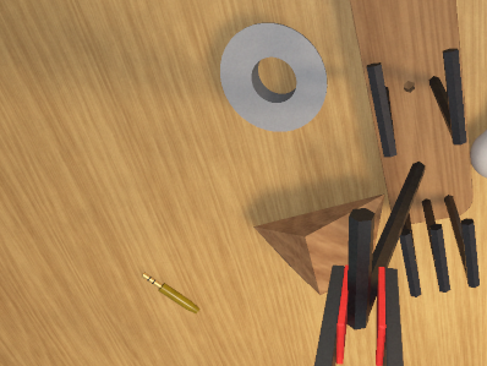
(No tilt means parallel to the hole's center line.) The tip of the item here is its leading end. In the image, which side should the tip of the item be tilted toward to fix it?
Left
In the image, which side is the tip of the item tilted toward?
Right
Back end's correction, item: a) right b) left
a
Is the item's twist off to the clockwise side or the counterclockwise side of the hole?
clockwise
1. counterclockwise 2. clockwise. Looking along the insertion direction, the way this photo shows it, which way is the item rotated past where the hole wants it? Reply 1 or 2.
2
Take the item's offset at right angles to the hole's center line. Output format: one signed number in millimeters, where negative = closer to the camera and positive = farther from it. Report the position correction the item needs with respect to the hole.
-11
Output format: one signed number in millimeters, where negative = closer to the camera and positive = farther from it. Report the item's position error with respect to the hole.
11
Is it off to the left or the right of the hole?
left
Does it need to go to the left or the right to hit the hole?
right
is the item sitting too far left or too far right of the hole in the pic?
too far left
